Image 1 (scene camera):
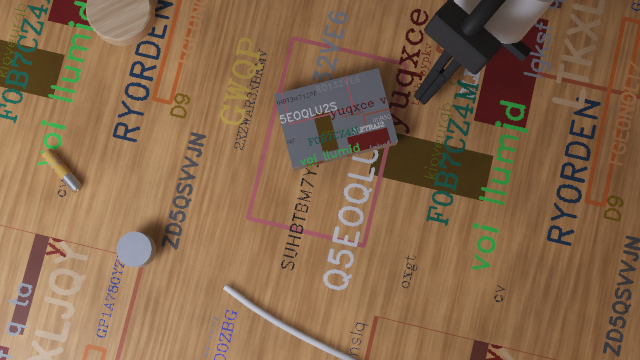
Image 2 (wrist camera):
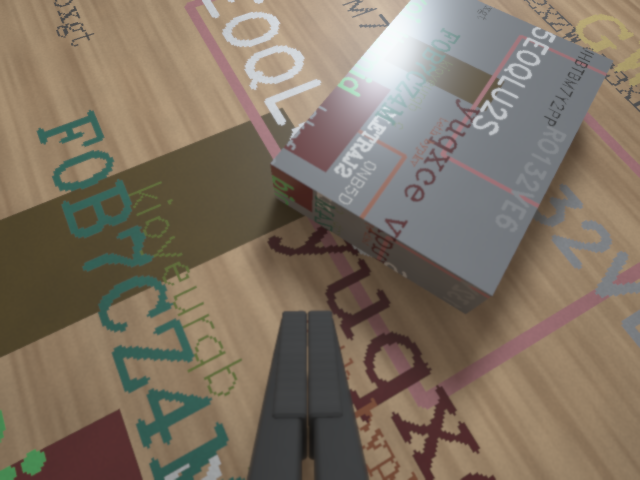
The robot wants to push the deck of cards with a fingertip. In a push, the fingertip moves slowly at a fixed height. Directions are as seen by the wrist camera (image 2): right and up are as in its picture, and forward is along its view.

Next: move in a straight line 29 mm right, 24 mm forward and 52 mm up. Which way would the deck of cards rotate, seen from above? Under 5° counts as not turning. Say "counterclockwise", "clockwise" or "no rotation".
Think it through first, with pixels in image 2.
The push goes from (307, 328) to (402, 146).
In image 2, it goes mostly up.
The center of mass is at (445, 128).
The push's line passes left of the center of mass.
Pushing up, left of the center of mass, turns it clockwise.
Answer: clockwise
